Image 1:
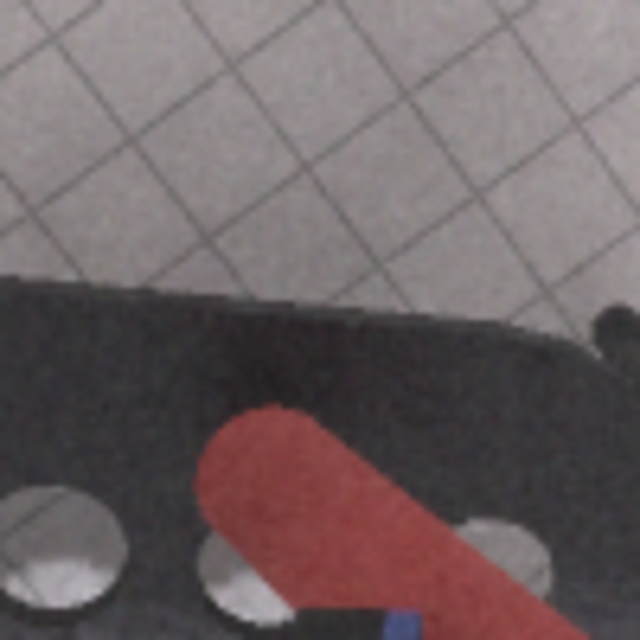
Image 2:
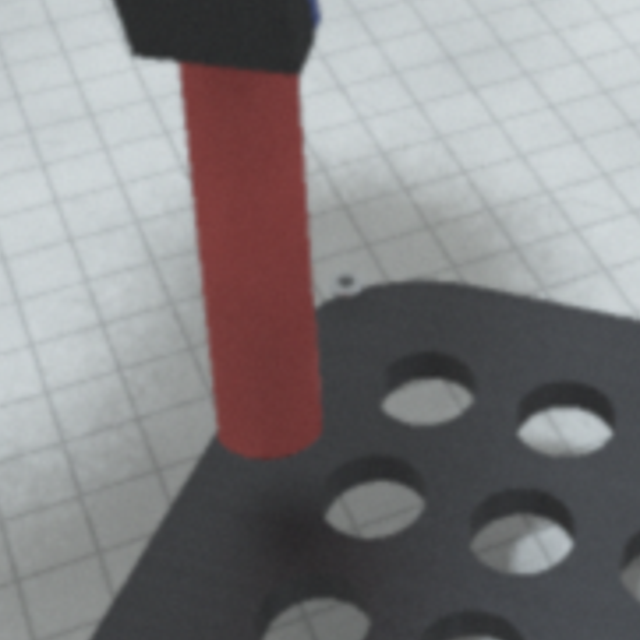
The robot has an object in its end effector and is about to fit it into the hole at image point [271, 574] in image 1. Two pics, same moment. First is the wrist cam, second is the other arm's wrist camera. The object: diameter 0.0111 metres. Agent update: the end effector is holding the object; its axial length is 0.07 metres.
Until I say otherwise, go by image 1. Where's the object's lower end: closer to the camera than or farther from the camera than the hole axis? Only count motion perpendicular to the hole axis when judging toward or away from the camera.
closer
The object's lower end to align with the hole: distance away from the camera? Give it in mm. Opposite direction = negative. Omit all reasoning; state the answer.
11
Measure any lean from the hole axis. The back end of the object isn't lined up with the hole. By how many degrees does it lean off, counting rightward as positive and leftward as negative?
+15.1°
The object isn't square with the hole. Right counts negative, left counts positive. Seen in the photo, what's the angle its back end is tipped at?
-15.1°
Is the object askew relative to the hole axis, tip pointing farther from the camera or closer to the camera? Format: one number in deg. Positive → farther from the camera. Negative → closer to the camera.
0.6
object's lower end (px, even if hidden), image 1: (264, 476)
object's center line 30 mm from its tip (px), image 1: (392, 590)
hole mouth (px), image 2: (373, 494)
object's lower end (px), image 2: (270, 436)
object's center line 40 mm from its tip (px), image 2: (240, 86)
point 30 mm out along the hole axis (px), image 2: (347, 301)
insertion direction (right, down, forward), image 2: [-0.01, 0.69, 0.72]
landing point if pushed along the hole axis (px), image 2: (280, 484)
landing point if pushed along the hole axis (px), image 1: (262, 446)
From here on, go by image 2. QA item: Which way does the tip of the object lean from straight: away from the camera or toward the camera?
The tip leans 14.2° toward the camera.
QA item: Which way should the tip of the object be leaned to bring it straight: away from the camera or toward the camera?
The tip should be leaned 14.2° away from the camera.
